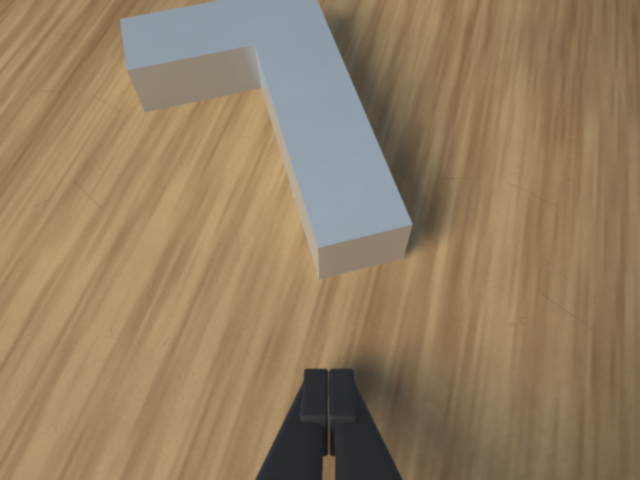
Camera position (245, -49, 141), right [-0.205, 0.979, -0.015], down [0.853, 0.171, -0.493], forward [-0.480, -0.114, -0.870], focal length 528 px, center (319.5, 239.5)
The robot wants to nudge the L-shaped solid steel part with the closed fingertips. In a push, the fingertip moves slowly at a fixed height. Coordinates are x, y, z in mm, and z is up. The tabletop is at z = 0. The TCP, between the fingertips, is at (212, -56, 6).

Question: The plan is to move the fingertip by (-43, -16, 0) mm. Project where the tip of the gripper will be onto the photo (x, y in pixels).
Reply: (303, 231)

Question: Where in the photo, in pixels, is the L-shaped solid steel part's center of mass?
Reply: (277, 97)

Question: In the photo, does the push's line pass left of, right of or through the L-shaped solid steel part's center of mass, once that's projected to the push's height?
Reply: Through it

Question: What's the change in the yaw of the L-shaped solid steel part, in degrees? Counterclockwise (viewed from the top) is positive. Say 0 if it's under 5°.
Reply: 0
